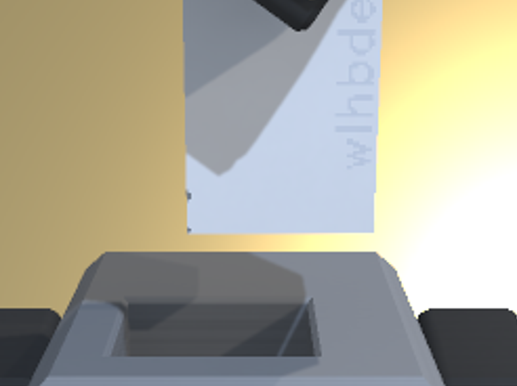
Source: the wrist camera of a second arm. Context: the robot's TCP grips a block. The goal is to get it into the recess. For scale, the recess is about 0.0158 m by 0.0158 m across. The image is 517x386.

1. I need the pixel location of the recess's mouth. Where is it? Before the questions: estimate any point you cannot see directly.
(215, 324)
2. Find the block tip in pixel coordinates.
(279, 212)
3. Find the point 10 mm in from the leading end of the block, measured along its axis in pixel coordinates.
(279, 85)
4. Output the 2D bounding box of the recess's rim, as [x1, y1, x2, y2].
[108, 298, 315, 354]
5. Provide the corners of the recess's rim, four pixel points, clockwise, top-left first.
(127, 298), (307, 298), (315, 354), (108, 354)
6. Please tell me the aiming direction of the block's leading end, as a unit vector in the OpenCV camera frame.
[0.00, 0.93, 0.38]
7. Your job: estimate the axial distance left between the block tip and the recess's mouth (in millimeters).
9.2 mm
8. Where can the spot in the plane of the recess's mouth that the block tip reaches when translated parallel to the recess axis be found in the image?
(278, 322)
